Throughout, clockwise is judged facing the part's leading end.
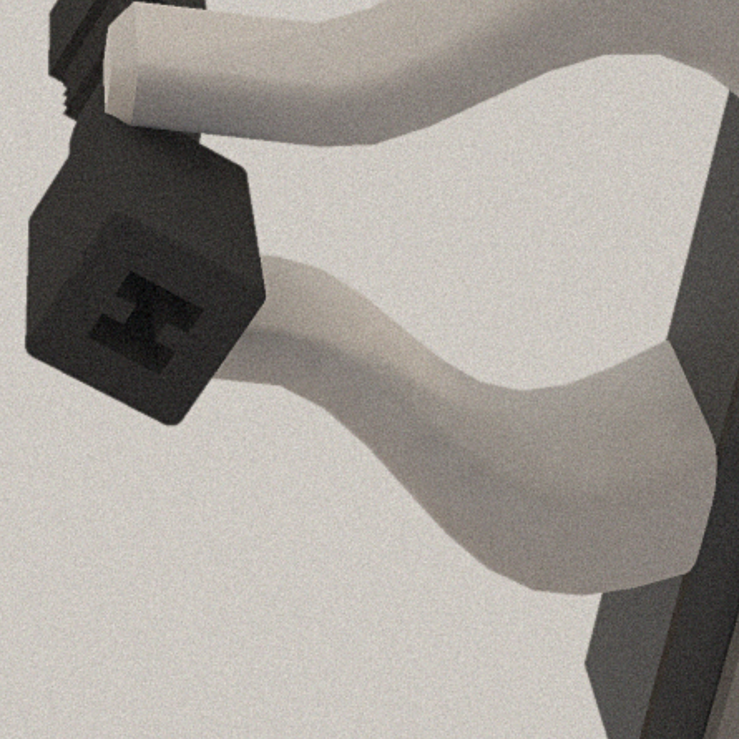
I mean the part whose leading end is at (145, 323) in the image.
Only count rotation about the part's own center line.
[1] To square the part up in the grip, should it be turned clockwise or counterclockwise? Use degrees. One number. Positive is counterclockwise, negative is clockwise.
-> 24
